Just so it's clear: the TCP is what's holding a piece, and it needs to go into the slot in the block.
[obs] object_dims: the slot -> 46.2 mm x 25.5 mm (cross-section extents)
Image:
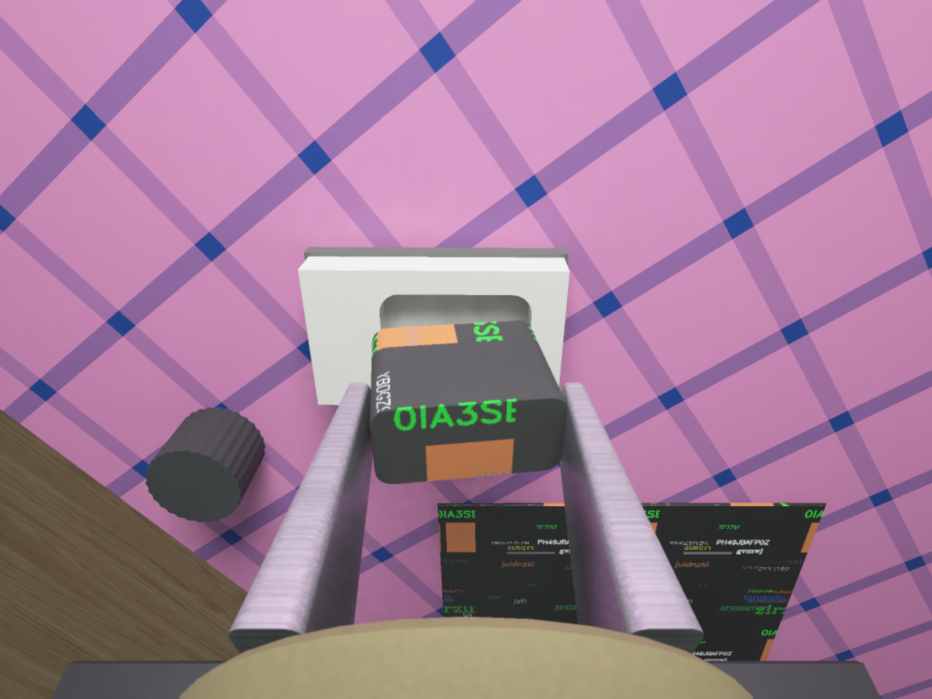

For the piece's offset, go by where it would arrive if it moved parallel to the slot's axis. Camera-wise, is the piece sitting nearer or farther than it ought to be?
nearer

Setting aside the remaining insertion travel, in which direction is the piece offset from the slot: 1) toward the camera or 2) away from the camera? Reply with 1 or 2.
1

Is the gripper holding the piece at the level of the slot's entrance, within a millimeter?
No
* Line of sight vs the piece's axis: 33°

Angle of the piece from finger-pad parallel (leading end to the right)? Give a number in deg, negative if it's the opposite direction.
-7
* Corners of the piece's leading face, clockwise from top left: [370, 328], [533, 319], [528, 385], [377, 396]
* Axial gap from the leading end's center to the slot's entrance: 24.9 mm
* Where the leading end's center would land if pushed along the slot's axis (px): [456, 318]
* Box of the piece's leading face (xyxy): [370, 319, 533, 396]
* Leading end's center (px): [453, 358]
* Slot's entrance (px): [455, 332]
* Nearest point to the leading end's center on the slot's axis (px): [452, 374]
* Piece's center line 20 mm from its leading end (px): [462, 404]

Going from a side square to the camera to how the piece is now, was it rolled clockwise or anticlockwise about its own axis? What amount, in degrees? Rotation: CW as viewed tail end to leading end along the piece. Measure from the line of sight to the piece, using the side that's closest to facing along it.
9° clockwise
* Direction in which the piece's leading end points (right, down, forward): [-0.13, -0.52, 0.84]

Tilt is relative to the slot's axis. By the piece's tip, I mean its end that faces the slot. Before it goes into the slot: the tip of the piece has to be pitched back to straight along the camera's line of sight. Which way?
Away from the lens

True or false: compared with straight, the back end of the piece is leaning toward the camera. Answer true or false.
false

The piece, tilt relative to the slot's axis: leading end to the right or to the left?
Left

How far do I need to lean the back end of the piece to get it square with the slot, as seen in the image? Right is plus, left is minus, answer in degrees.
-9°
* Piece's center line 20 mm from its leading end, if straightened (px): [450, 400]
